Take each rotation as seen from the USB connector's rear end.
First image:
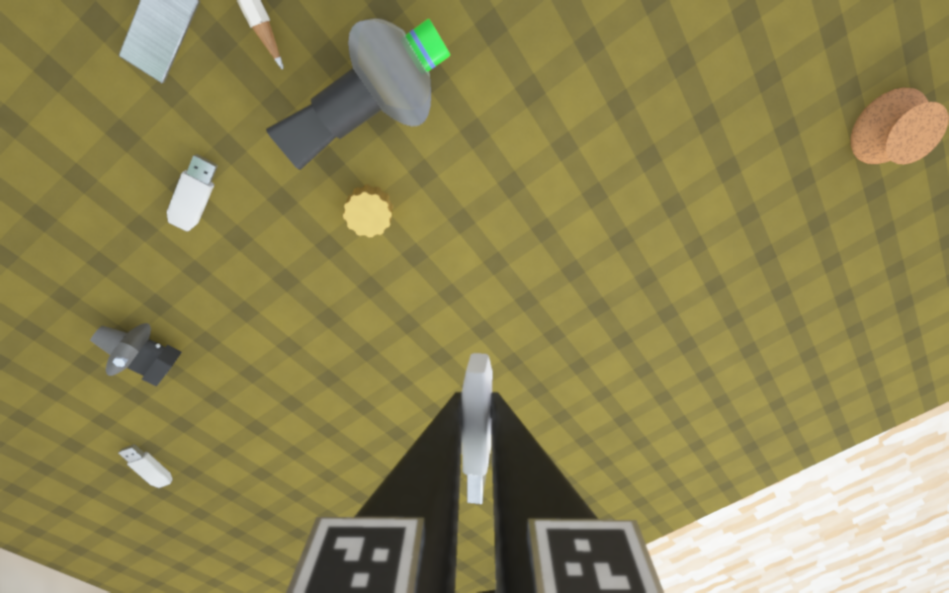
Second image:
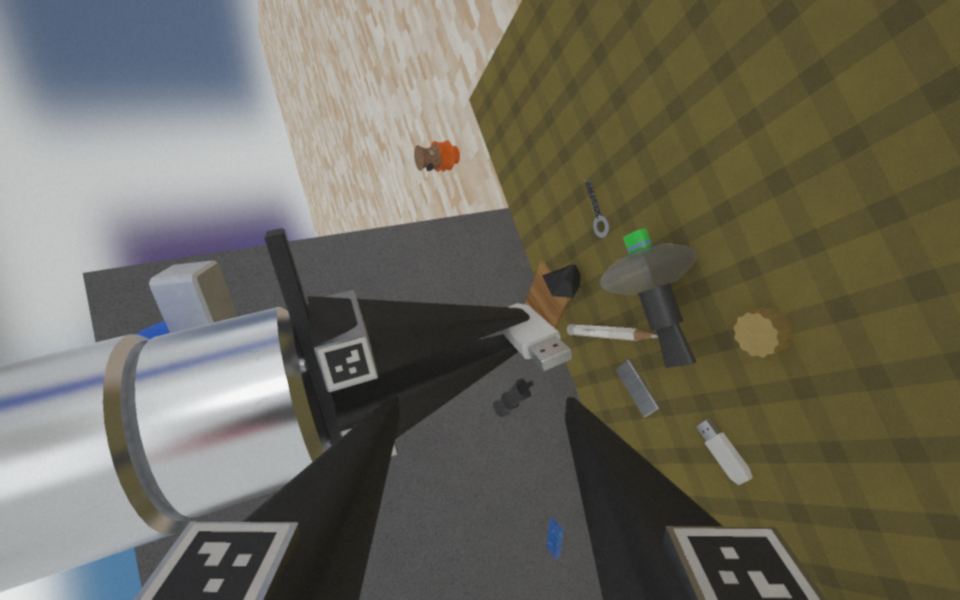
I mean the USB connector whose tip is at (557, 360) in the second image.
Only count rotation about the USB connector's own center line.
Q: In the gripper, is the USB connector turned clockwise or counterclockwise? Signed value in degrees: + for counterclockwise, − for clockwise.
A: -6.8
